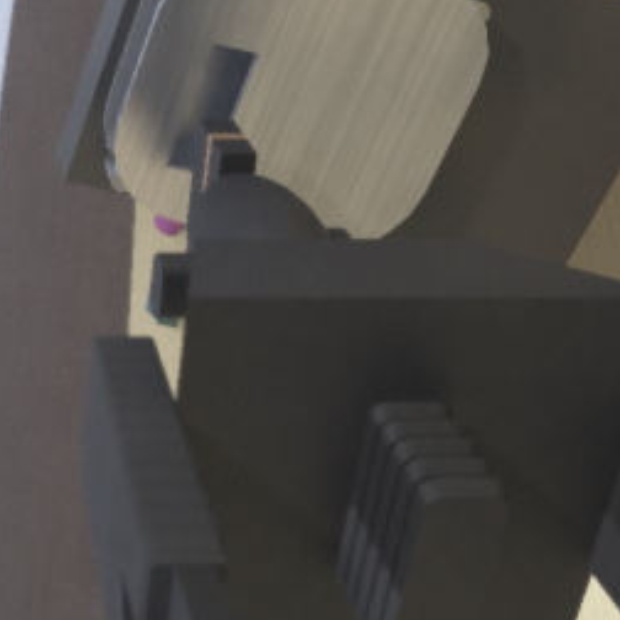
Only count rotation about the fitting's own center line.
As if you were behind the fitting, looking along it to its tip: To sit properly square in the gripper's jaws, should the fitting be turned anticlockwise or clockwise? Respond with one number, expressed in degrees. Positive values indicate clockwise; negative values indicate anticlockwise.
0
